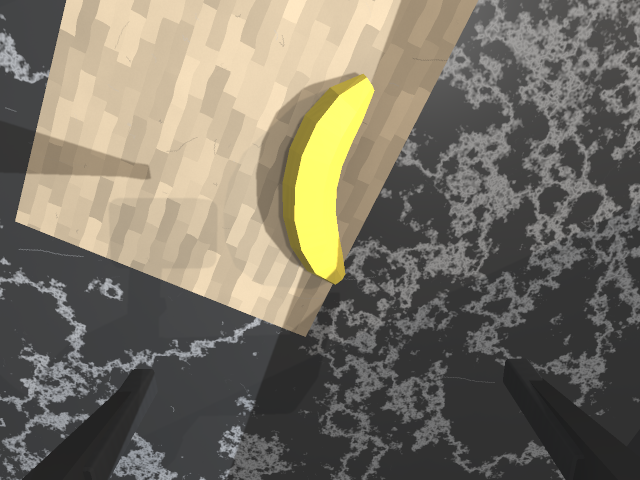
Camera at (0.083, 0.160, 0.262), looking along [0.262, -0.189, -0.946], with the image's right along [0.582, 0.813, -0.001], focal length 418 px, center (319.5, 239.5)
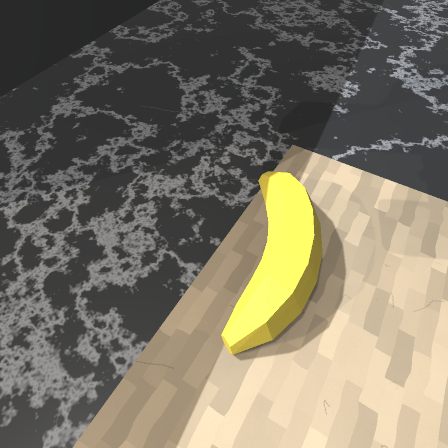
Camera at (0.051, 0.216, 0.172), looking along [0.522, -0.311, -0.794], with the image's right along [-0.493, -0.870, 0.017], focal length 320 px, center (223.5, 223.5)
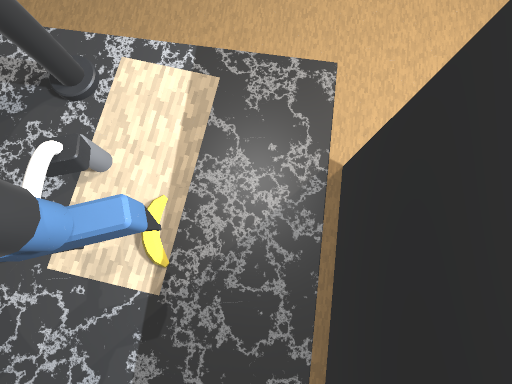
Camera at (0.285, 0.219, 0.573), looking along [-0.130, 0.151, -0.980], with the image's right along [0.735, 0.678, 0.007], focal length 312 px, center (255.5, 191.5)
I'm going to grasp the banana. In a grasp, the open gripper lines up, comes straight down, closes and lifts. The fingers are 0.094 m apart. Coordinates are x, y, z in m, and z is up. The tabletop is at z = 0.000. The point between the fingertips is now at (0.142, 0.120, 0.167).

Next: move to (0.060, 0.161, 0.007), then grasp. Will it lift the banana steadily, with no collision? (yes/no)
no

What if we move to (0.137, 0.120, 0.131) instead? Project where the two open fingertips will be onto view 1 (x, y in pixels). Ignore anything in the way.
(184, 305) and (454, 297)

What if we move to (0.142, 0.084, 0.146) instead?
(99, 393) and (380, 386)

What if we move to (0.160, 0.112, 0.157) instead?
(187, 411) and (492, 403)

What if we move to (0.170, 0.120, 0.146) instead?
(234, 395) and (515, 387)
